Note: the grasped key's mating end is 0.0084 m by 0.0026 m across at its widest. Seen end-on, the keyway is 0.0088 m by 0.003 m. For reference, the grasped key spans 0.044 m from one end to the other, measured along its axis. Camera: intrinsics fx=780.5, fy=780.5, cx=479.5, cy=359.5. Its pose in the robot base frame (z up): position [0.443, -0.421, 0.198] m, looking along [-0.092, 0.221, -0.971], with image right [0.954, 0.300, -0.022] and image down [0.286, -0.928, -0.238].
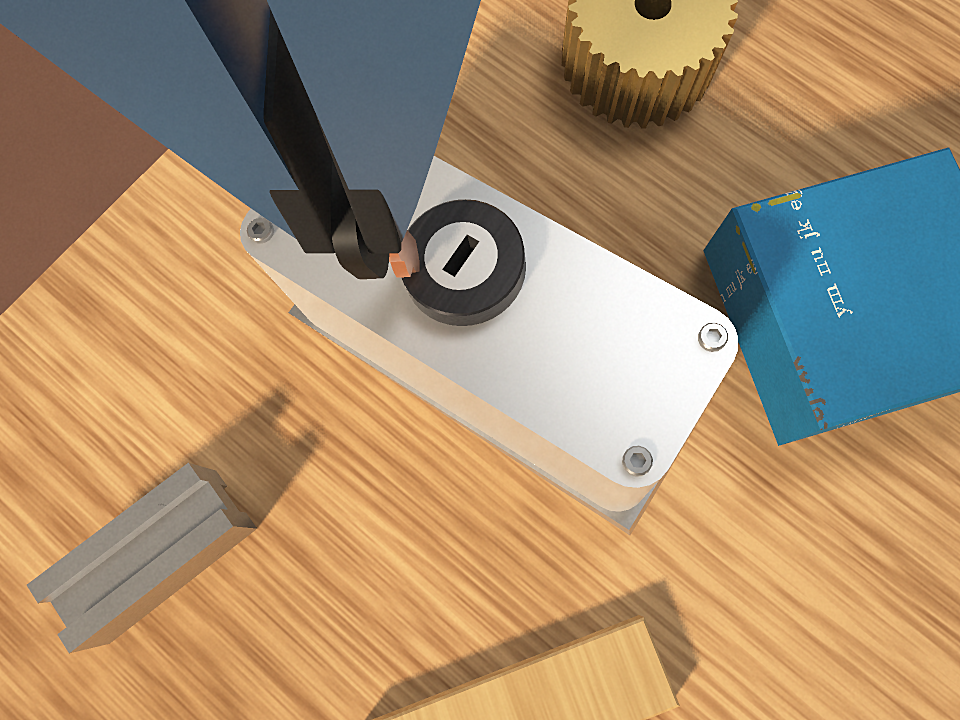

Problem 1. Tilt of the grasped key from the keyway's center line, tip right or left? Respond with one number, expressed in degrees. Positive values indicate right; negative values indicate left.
6

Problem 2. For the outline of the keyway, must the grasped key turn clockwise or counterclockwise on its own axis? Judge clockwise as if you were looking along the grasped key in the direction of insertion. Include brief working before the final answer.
Across its tip, its midline runs from x=406, y=265 to x=419, y=265
Matched to the keyway, that would run from x=407, y=262 to x=418, y=268
So it's rolled about 34° counterclockwise
So: clockwise

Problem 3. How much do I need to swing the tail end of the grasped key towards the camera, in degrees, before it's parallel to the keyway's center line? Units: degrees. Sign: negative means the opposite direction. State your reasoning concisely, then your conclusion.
Tip at x=412, y=265
30 mm back along its center line: x=370, y=221
If it were straight, that would be at x=379, y=190
The difference has a component of 24.4 px closer to the camera
At about 5.58 px/mm, that's 24.4 / 5.58 = 4.4 mm
Its tail end leans asin(4.4 / 30) = 8° that way, so its tip points farther from the camera
So: -8

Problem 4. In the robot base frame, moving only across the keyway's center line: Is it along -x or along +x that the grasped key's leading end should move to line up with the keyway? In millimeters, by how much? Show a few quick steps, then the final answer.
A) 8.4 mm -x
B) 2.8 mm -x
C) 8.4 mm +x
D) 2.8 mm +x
Move right ≈ 9.5 mm, along [0.80, 0.60, 0.05]
Move farther from the camera ≈ -1.3 mm, along [-0.60, 0.80, -0.07]
x: 9.5 × 0.8 + -1.3 × -0.6 = 8.4 mm
So: C

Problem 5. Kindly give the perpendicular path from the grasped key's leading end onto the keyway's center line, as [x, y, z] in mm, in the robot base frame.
[8.4, 4.7, 0.6]

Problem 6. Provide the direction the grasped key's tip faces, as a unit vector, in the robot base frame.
[0.08, 0.15, -0.99]
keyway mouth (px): x=460, y=255
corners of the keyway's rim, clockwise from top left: x=467, y=234, x=479, y=241, x=454, y=277, x=442, y=269
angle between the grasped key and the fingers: 10°
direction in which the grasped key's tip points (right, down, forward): [0.14, 0.12, 0.98]

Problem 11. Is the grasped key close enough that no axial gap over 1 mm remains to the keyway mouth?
yes
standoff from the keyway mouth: 0.4 mm
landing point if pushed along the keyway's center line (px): x=413, y=266
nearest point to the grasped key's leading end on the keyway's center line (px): x=460, y=254
